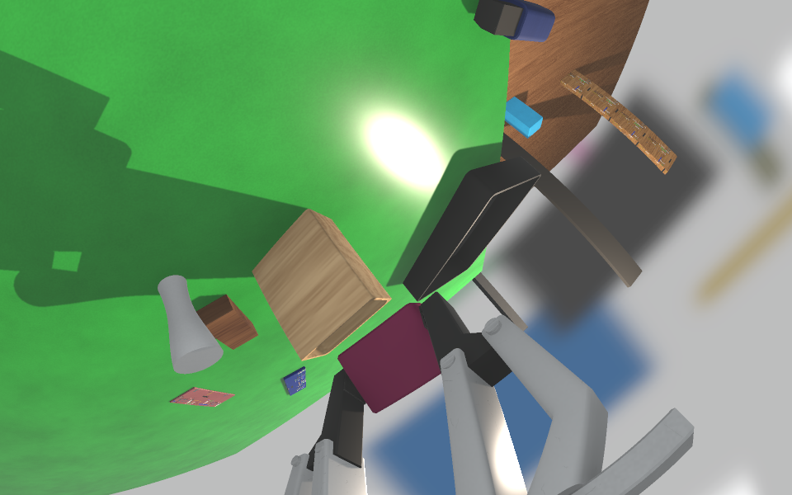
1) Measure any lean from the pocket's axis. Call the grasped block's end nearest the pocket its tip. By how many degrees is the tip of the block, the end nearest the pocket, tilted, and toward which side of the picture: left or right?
3° to the right
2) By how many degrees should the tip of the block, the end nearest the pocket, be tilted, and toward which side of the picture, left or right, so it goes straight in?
3° to the left
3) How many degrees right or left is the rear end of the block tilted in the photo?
3° left.
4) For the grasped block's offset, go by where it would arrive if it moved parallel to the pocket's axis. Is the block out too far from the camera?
No
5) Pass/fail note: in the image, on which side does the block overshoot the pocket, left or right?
Right
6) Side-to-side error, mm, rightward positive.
11 mm
